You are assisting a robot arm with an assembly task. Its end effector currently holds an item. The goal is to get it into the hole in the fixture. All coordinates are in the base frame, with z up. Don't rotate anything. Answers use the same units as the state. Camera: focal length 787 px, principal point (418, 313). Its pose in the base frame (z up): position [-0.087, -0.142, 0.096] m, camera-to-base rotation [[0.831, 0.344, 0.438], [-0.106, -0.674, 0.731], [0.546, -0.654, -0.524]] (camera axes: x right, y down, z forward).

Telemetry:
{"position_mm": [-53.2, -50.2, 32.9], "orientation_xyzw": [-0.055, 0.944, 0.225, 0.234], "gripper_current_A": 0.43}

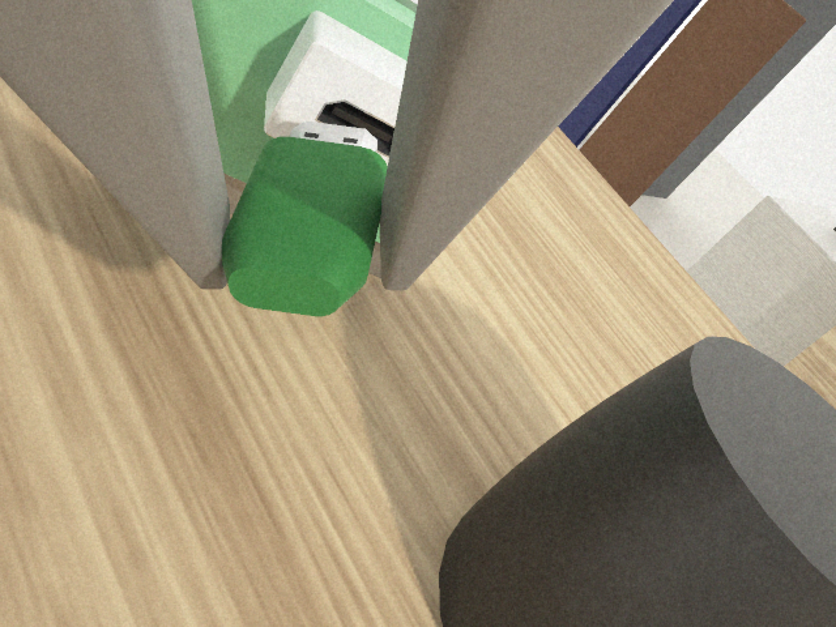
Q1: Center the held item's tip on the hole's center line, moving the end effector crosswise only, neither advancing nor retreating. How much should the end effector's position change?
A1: [4.7, 0.0, 1.3]

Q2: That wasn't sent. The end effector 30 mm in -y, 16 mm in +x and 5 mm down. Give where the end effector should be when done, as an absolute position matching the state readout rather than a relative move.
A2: [-37.2, -80.2, 27.9]
